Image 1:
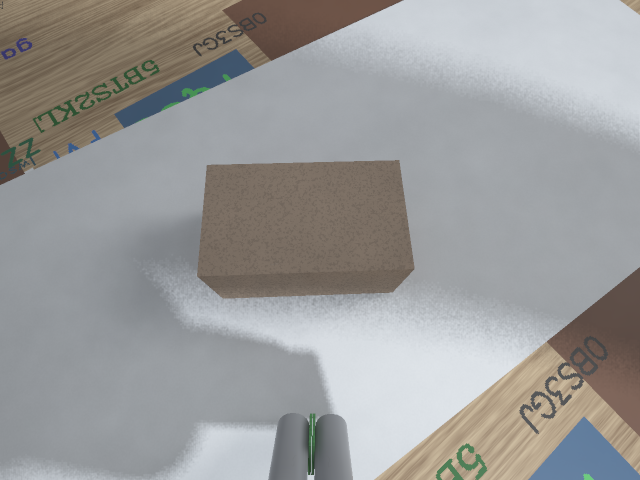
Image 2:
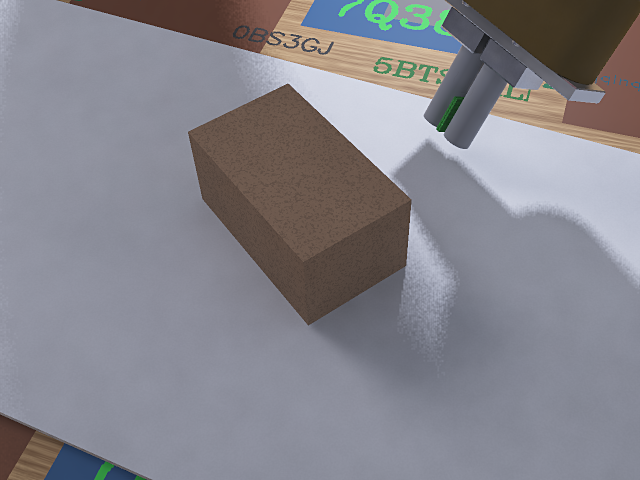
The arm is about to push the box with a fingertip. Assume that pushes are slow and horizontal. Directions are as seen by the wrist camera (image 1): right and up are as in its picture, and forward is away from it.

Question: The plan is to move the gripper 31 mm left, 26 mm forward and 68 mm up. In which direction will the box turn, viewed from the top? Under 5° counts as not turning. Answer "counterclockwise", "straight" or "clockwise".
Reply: clockwise

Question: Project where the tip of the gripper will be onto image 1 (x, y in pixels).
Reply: (249, 262)

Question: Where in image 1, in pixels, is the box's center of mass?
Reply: (306, 233)

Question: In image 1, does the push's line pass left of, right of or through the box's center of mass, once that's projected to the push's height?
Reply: Left of it
